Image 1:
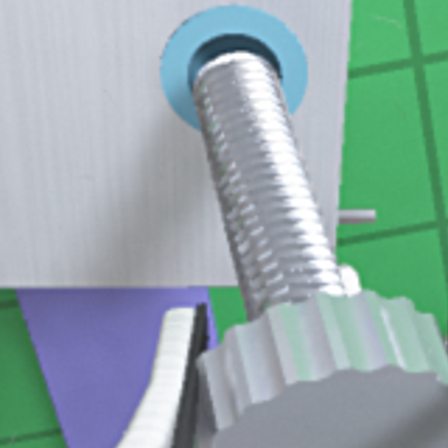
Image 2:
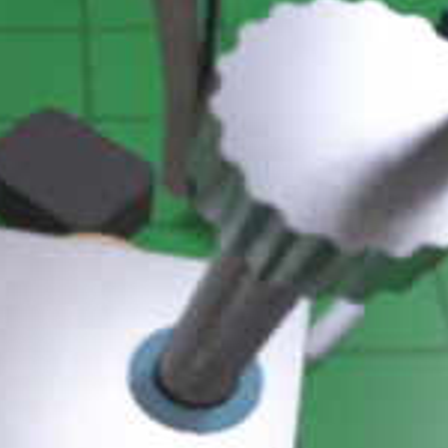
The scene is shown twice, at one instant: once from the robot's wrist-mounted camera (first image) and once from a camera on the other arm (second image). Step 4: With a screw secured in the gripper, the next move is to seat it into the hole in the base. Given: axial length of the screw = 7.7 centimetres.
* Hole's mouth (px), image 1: (234, 76)
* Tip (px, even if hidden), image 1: (234, 85)
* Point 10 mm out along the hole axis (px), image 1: (234, 103)
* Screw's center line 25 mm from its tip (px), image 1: (262, 182)
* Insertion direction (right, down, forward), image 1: [-0.09, -0.58, 0.81]
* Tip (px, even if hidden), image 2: (196, 368)
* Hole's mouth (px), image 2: (195, 375)
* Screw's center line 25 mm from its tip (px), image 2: (235, 310)
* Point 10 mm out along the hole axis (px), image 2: (201, 342)
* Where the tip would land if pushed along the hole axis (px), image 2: (195, 376)
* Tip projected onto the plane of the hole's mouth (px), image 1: (234, 78)

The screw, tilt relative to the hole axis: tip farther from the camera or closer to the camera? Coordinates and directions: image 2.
Farther

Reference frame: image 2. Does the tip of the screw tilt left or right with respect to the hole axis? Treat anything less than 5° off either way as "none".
Left

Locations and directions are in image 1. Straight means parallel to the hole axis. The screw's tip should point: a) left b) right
b
